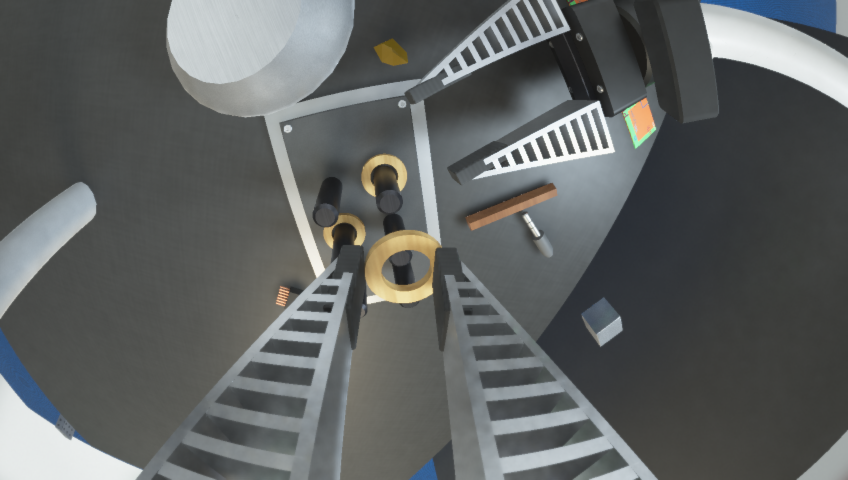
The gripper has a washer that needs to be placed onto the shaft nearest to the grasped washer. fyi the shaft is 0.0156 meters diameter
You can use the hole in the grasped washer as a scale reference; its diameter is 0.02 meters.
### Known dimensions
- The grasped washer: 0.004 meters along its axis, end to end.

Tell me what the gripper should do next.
It's lined up and straight, so push it straight on.
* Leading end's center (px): [405, 265]
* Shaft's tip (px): [389, 203]
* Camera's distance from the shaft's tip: 18.0 cm
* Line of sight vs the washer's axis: 36.0°
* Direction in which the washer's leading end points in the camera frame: [-0.19, -0.50, 0.84]
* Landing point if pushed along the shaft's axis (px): [390, 201]
